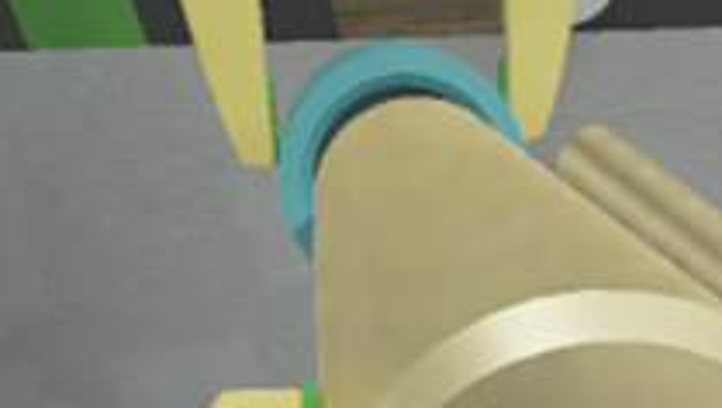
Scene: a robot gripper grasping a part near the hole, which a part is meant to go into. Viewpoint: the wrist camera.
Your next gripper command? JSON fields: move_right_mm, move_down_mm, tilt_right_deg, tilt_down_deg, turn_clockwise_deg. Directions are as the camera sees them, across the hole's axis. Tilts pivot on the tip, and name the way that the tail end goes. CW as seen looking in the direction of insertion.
{"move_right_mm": 0.3, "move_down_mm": 0.4, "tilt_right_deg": 0, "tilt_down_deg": 0, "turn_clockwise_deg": 0}
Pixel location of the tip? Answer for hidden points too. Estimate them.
(413, 198)
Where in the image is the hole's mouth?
(402, 177)
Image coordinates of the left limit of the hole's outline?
(313, 177)
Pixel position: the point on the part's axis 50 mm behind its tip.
(450, 272)
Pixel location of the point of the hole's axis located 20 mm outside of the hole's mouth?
(412, 196)
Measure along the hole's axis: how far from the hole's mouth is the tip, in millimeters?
Hard to tell from nearly end-on: about 22 to 44 mm. A side view would help.
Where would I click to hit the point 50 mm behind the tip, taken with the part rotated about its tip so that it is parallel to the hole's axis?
(451, 271)
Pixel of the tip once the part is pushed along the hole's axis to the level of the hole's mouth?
(401, 174)
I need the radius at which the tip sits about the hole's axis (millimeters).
0.5 mm
